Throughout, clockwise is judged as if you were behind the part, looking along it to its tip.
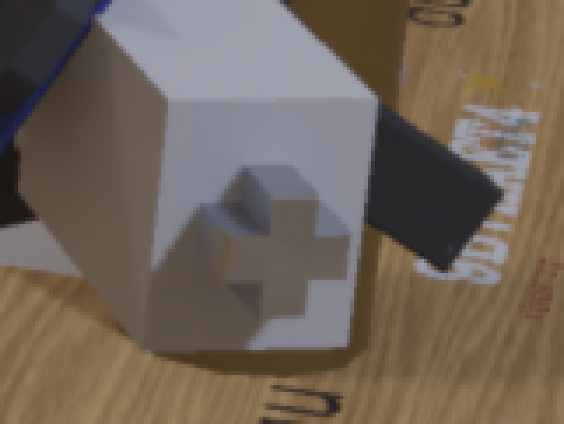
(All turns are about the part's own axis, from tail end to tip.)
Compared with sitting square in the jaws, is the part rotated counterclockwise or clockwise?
Clockwise
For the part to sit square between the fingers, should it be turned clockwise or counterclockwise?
Counterclockwise
